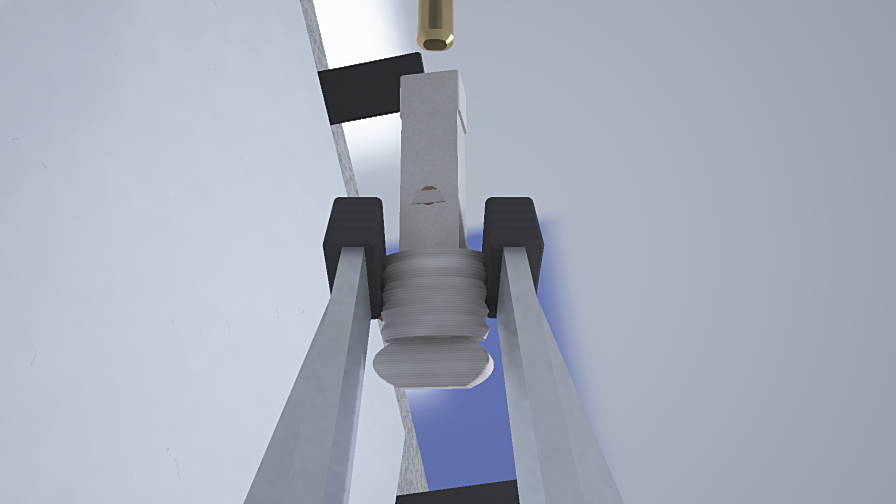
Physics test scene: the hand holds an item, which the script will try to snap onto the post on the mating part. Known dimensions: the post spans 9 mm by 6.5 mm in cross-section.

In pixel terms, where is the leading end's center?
[434, 86]

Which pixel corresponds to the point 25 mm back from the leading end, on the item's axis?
[434, 181]

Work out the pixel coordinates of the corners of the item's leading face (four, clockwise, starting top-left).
[399, 75], [459, 68], [466, 96], [411, 102]

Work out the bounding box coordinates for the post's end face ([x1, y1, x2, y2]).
[423, 39, 446, 50]

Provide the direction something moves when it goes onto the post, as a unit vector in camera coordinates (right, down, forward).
[0.00, -0.86, 0.51]

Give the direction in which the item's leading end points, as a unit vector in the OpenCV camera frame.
[-0.01, -0.95, 0.30]

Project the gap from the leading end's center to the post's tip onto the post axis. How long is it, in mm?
8.3 mm

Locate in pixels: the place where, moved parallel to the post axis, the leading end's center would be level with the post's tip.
[434, 62]

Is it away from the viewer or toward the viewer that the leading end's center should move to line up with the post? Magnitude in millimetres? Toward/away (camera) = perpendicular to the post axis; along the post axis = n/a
5.3 mm toward

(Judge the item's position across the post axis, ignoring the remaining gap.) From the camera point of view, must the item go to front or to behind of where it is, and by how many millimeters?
To front, 5.3 mm

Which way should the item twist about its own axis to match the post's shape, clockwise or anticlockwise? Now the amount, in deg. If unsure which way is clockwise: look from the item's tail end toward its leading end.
11.4 degrees clockwise

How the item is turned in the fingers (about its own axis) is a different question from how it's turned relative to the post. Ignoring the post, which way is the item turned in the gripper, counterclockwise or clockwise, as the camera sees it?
It's turned counterclockwise in the gripper.

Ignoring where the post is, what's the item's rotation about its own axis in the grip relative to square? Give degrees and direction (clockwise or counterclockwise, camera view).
11.4° counterclockwise

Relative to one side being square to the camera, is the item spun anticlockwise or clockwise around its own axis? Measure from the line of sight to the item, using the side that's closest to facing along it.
anticlockwise

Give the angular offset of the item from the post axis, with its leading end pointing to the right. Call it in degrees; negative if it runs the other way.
-1.0

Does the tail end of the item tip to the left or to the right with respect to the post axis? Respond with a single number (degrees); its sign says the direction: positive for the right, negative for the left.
1.0

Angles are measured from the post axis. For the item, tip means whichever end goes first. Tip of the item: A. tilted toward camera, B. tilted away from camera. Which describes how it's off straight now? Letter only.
A
